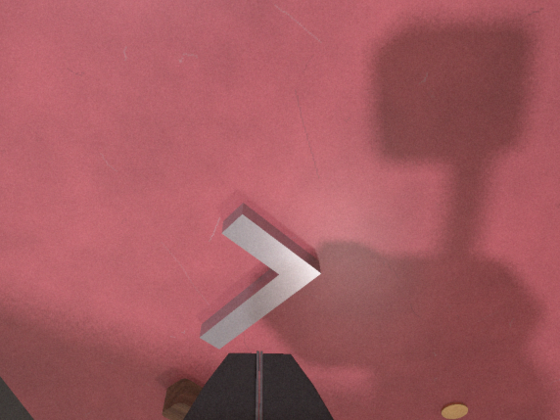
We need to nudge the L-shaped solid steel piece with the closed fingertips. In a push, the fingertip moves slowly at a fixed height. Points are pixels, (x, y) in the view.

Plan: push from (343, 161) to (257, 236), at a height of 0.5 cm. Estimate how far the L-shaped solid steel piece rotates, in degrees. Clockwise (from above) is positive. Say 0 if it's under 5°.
-14
